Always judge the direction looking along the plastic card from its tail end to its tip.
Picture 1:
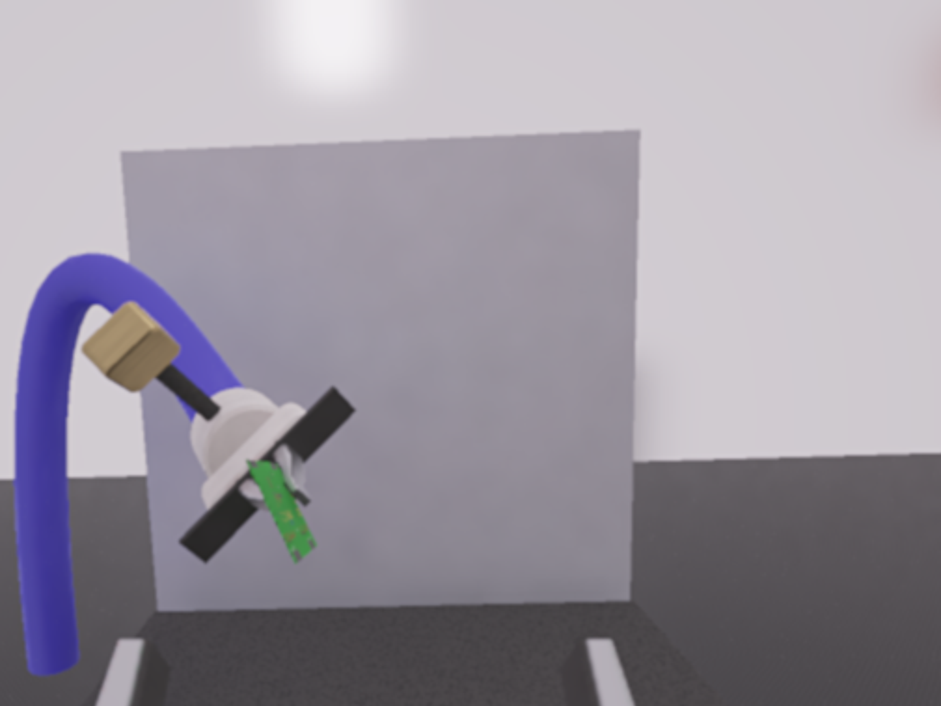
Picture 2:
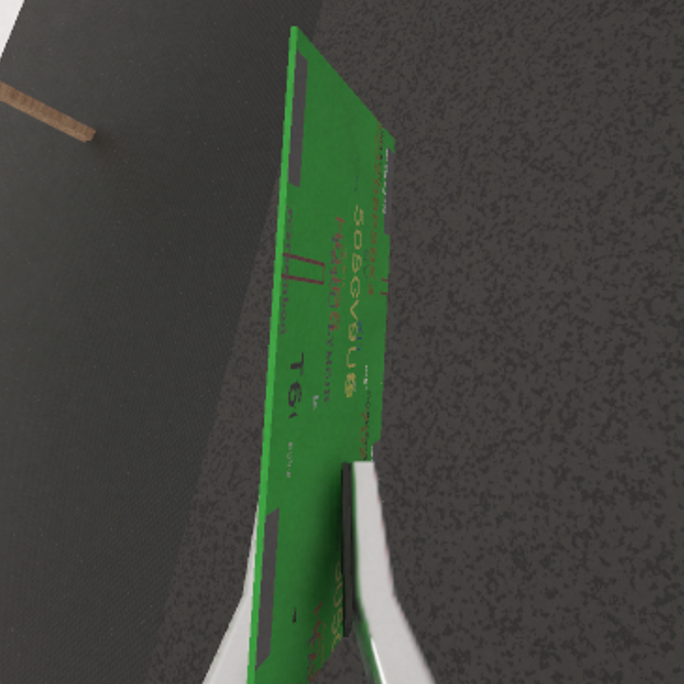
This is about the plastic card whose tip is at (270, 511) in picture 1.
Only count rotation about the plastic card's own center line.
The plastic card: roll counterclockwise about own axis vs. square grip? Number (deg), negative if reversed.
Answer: 19.2
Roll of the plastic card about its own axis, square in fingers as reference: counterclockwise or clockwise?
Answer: Counterclockwise
